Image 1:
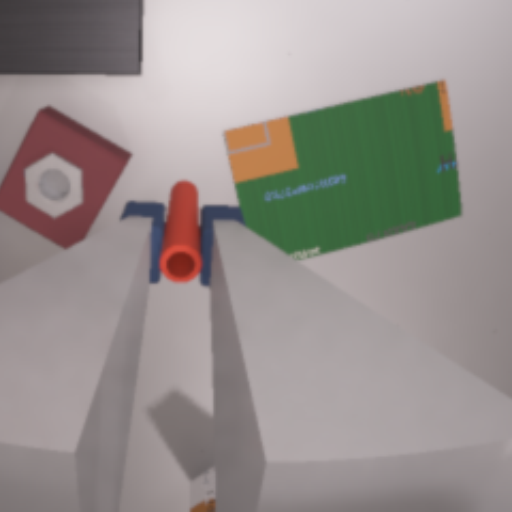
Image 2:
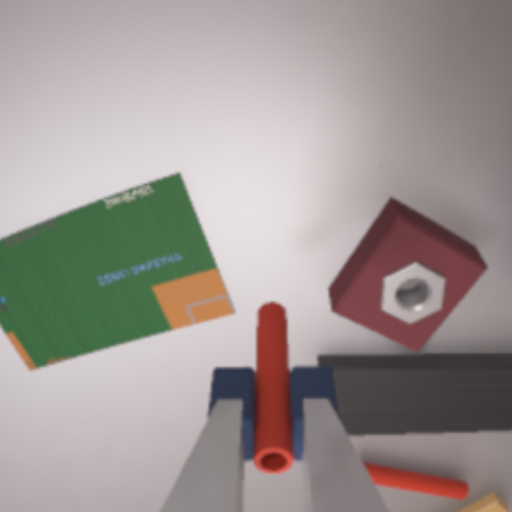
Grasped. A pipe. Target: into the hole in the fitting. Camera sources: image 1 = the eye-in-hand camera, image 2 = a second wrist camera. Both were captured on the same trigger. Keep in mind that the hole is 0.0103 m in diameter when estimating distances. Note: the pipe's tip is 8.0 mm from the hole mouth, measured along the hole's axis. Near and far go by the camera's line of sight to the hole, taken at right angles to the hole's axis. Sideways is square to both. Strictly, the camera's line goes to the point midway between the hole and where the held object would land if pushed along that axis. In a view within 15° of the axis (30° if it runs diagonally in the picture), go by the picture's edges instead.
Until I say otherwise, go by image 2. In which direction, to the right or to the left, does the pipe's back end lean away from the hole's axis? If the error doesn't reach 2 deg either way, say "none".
none
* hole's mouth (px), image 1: [52, 186]
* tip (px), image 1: [184, 194]
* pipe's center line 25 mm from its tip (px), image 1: [182, 218]
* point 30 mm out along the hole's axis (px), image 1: [27, 212]
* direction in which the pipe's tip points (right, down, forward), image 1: [0.04, -0.18, 0.98]
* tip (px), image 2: [271, 314]
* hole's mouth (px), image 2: [413, 294]
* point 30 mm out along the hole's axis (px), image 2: [435, 354]
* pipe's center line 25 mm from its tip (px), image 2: [272, 368]
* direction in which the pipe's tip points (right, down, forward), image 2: [-0.02, -0.68, 0.73]
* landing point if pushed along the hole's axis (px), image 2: [271, 299]
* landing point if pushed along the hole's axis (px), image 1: [184, 187]
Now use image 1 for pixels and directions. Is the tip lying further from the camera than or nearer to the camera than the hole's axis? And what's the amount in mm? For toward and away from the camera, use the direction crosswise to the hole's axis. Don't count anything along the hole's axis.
20.7 mm nearer
